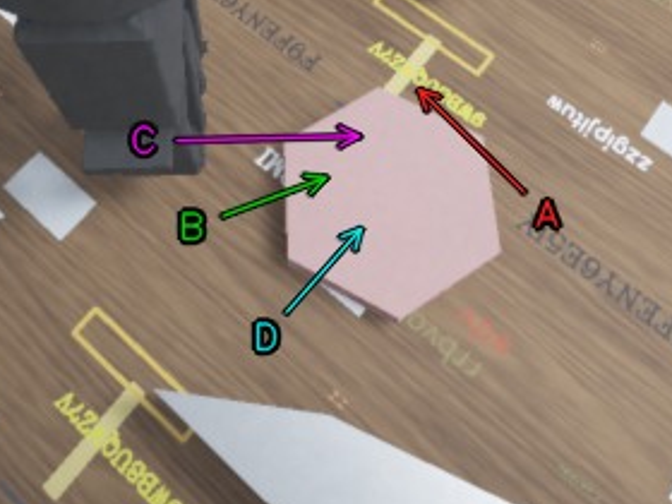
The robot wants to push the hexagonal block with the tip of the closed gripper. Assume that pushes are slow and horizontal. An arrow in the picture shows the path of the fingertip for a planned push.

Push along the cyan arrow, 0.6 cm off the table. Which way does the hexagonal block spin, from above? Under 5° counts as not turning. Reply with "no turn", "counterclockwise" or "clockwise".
no turn
